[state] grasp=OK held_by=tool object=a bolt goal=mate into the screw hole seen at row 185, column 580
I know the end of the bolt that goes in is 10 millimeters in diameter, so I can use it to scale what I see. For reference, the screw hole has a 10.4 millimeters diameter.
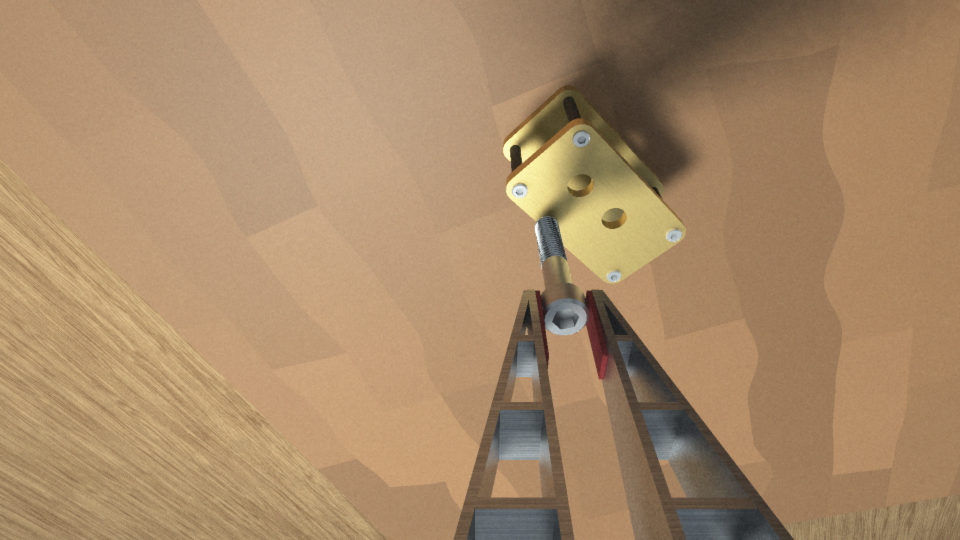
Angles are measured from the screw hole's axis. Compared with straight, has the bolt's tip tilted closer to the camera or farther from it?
Farther from the camera.

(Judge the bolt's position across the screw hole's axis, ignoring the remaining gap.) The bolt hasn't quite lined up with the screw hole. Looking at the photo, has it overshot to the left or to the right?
It has overshot to the left.

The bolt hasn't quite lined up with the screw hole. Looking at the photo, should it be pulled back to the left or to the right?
It should be pulled back to the right.

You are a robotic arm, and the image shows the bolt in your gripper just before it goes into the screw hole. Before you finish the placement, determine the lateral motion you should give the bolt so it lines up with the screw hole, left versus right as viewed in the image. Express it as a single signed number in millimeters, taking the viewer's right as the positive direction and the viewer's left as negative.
+17 mm

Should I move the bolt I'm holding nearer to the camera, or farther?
I should move it nearer.

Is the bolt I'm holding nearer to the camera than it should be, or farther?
It's farther than it should be.

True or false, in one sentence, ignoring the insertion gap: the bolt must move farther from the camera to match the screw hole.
False, it must not move farther from the camera.
